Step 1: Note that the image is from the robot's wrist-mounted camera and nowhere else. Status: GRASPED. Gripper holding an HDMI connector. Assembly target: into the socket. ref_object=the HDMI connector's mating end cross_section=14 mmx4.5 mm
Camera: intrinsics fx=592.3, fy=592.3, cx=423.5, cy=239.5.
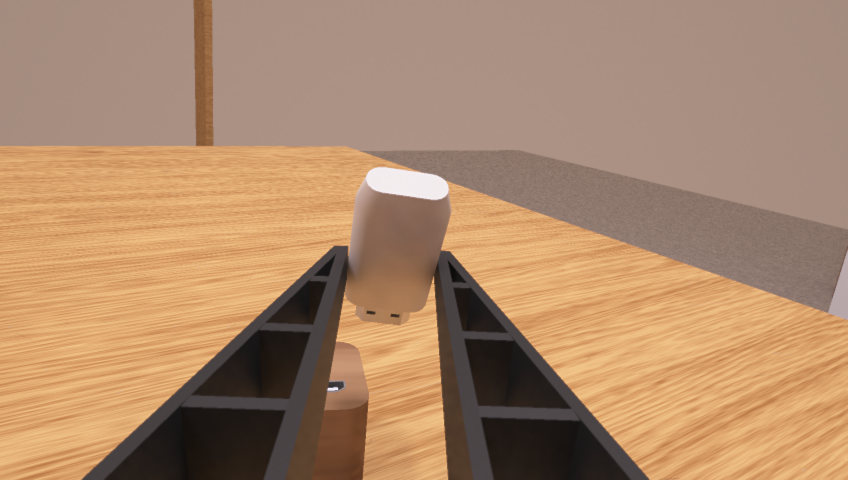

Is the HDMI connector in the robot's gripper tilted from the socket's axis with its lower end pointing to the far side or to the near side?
far side
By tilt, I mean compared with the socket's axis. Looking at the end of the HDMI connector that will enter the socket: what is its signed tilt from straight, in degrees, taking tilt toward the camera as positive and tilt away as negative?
-30°
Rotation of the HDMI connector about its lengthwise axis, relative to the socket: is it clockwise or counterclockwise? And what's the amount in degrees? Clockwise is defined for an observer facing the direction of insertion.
clockwise, 10 deg
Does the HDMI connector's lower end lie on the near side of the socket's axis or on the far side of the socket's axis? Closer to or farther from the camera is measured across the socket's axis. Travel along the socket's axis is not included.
near side
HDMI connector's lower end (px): (381, 316)
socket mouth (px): (318, 386)
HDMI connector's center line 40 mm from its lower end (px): (403, 207)
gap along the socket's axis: 25.5 mm
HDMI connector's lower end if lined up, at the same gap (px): (321, 303)
